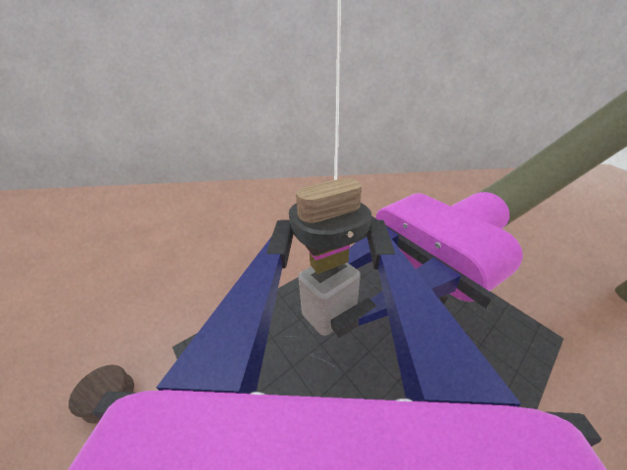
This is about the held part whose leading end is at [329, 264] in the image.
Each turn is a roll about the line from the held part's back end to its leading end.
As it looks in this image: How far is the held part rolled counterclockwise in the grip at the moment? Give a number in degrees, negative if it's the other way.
30
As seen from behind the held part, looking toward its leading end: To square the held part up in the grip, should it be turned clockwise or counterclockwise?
clockwise
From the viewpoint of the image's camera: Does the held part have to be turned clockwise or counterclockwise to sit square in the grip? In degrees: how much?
clockwise, 30 deg
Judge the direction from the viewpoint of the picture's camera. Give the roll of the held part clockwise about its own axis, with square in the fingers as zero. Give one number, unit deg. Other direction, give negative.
-30
